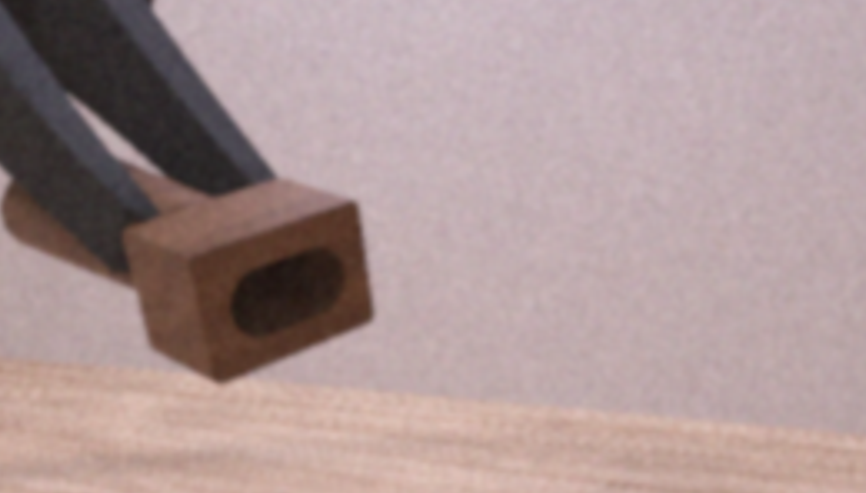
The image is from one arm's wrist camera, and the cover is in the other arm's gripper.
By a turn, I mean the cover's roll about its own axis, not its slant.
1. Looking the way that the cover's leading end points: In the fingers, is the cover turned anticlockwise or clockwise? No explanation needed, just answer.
Clockwise

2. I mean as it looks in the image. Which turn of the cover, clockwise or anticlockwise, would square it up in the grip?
Clockwise
